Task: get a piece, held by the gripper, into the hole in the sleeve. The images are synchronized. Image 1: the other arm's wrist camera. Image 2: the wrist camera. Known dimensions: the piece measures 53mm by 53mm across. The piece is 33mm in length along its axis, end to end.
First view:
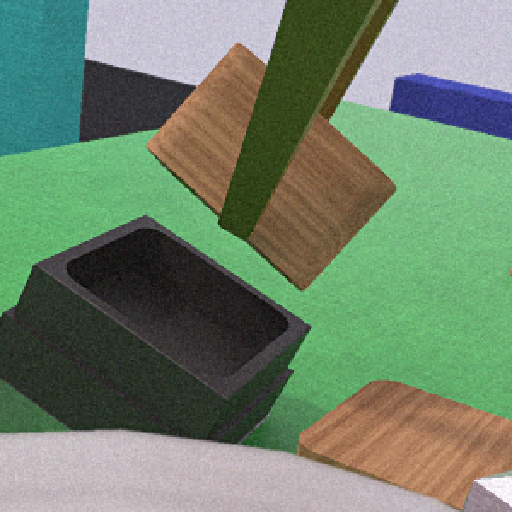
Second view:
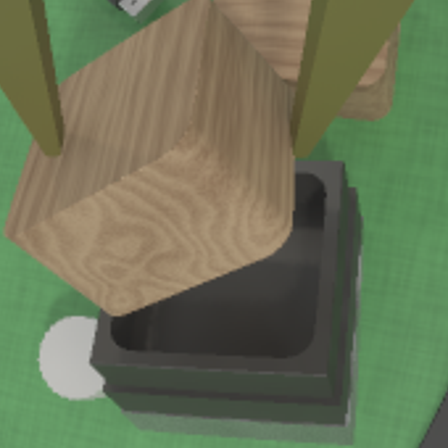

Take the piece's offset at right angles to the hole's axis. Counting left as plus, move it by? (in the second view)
2 mm
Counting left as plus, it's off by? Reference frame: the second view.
-2 mm
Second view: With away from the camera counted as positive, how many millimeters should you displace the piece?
-1 mm
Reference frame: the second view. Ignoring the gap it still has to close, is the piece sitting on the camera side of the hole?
No
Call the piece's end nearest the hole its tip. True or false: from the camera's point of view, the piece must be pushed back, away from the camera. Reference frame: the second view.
False
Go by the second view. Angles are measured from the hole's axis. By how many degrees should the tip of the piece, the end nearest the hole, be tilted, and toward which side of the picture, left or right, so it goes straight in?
18° to the left
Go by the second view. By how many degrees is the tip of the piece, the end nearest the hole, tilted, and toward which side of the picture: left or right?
18° to the right
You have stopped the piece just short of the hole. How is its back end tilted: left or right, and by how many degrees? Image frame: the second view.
Left, 18°
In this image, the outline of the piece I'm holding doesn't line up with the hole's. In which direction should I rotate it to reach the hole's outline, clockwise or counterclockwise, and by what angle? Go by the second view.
Clockwise, 8°.
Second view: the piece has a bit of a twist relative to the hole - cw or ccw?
ccw
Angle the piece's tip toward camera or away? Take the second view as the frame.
away
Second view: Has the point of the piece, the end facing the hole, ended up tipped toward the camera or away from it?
Toward the camera
